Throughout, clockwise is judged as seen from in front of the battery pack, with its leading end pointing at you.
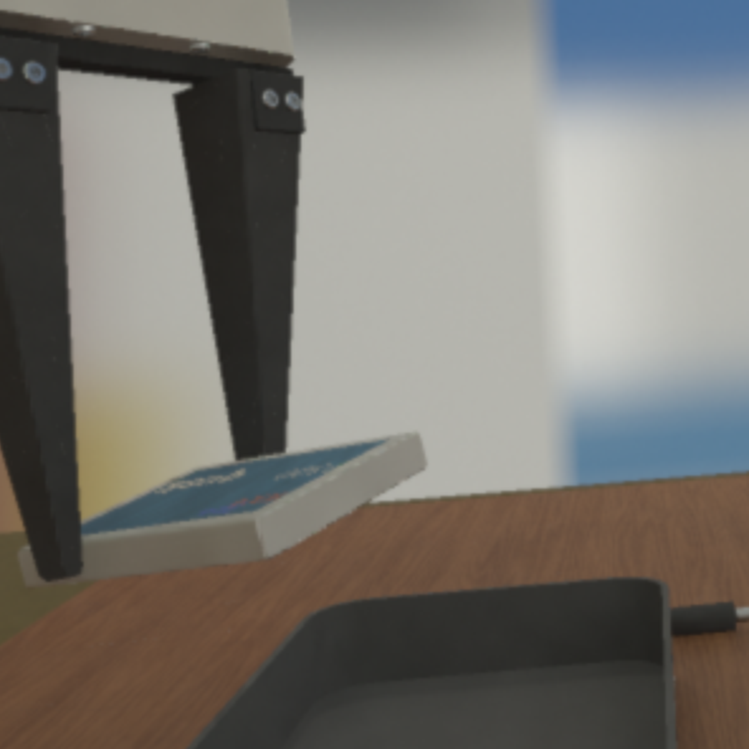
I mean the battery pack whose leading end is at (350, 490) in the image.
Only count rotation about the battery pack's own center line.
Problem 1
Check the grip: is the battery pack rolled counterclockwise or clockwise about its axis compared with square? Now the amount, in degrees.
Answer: Counterclockwise, 12°
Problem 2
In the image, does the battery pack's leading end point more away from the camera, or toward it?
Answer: Toward
